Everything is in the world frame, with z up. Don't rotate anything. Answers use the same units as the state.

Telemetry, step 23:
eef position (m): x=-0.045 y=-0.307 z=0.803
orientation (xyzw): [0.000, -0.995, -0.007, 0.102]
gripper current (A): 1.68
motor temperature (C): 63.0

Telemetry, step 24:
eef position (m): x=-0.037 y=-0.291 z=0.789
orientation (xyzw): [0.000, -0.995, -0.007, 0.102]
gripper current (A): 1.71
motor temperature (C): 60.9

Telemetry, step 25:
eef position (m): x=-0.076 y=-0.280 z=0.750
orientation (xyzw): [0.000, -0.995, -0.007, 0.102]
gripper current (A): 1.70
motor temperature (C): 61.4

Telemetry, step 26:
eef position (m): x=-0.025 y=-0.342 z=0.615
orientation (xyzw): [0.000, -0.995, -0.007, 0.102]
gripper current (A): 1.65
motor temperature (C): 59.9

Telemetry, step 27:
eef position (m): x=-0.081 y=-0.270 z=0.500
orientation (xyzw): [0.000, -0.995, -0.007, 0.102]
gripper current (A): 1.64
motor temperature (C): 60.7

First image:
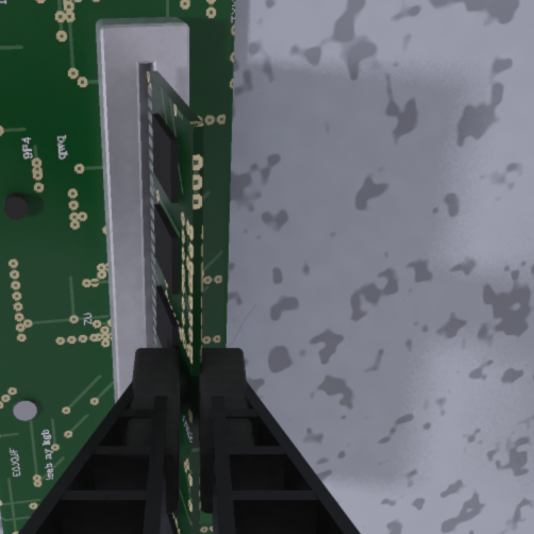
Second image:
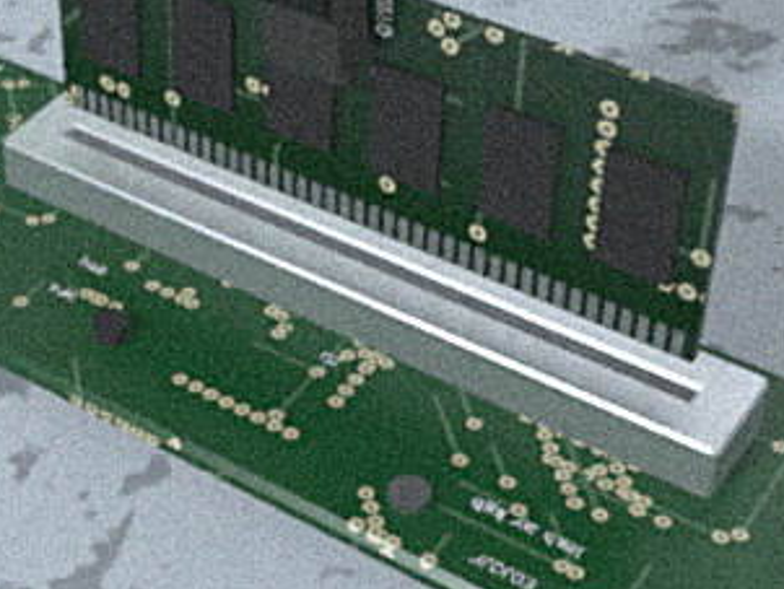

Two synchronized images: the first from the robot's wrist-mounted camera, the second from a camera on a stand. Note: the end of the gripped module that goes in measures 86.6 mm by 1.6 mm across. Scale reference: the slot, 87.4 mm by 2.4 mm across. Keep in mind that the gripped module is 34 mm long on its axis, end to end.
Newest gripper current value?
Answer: 1.64 A

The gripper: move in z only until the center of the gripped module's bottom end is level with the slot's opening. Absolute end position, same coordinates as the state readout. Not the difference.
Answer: x=-0.081 y=-0.270 z=0.496

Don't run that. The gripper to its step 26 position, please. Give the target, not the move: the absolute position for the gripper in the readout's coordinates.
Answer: x=-0.025 y=-0.342 z=0.615
